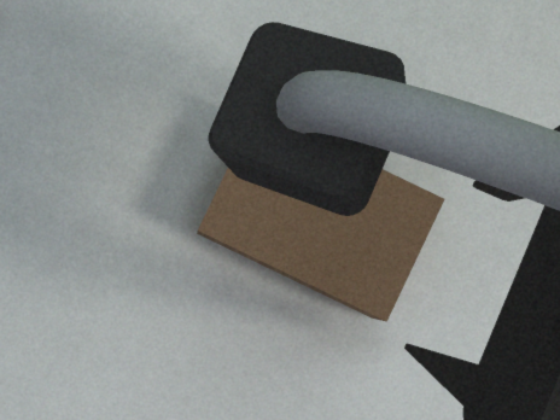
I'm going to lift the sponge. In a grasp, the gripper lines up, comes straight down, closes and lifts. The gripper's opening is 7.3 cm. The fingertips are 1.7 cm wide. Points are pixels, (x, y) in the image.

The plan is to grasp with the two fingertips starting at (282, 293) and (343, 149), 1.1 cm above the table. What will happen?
It's held firmly, and lifts cleanly.
